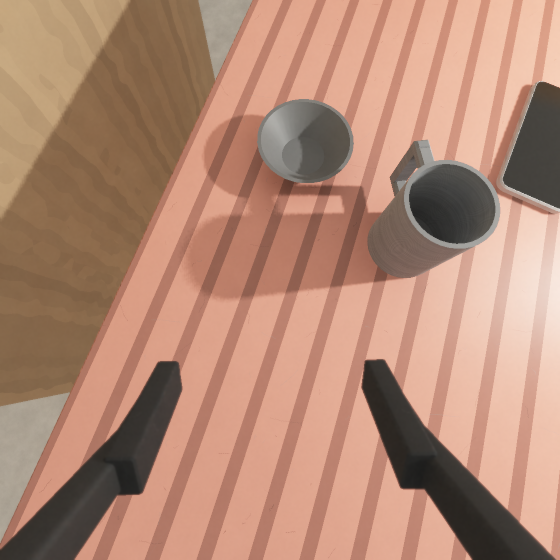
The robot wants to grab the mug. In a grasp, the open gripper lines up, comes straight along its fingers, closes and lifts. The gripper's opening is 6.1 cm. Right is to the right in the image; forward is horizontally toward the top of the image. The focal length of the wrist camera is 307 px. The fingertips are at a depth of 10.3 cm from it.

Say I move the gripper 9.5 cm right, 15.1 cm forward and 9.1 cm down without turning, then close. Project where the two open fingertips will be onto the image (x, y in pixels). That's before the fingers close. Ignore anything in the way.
(360, 152) and (441, 153)

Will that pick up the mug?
No

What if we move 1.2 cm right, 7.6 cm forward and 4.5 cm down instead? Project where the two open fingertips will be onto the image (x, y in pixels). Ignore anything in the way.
(238, 220) and (352, 220)

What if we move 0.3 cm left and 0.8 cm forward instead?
(173, 350) and (351, 349)

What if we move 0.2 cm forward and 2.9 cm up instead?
(148, 374) and (394, 371)

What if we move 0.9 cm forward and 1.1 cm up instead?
(172, 348) and (371, 346)

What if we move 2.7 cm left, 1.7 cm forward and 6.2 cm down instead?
(166, 333) and (279, 333)

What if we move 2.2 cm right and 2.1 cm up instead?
(241, 381) and (463, 378)

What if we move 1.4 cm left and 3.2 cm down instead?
(170, 370) and (310, 368)

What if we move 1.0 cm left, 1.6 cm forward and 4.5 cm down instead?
(188, 333) and (313, 332)
